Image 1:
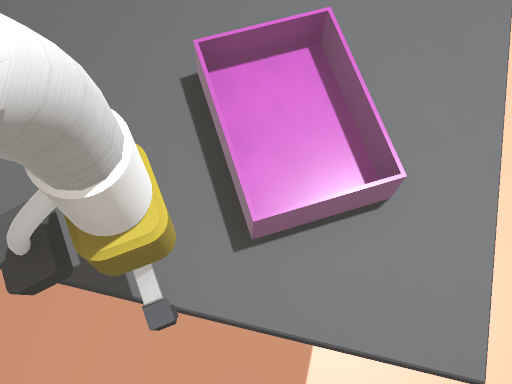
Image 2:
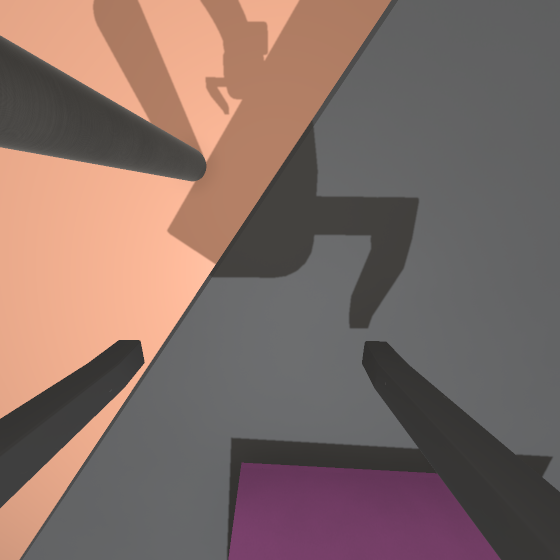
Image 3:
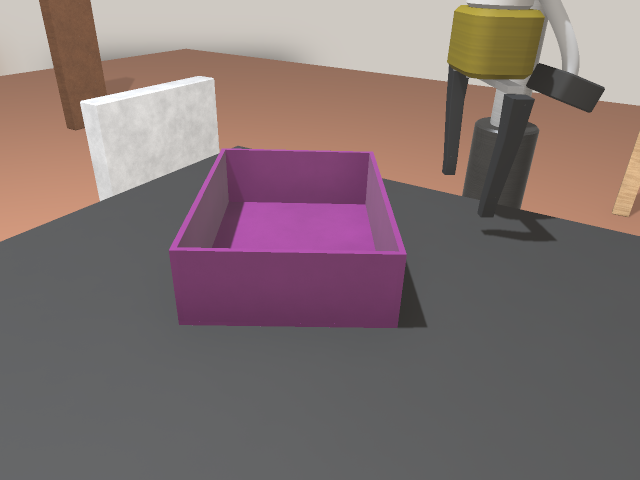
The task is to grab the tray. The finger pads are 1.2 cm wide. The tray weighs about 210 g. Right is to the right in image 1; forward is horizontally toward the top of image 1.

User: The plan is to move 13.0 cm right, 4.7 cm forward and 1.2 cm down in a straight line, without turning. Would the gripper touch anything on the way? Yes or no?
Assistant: Yes
